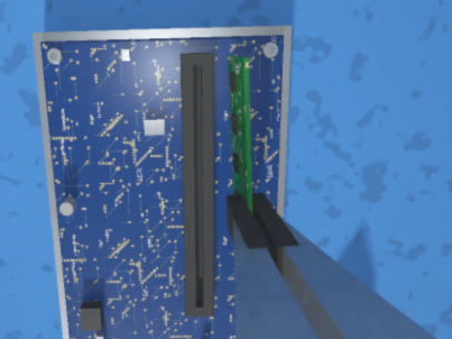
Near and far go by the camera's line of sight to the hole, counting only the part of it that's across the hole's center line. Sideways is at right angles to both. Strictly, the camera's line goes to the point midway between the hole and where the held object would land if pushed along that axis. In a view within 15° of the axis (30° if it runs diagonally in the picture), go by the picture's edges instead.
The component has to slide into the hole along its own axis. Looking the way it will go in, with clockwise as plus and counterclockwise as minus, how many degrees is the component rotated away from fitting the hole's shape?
-3.1°
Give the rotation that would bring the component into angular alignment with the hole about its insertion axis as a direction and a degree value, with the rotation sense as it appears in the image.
clockwise 3.1 deg
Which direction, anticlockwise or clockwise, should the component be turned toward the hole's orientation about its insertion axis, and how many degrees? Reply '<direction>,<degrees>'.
clockwise,3.1
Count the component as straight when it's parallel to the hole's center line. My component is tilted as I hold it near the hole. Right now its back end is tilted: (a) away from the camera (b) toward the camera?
a
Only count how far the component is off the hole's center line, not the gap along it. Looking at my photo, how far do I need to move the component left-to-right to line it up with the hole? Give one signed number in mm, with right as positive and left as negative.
-14 mm
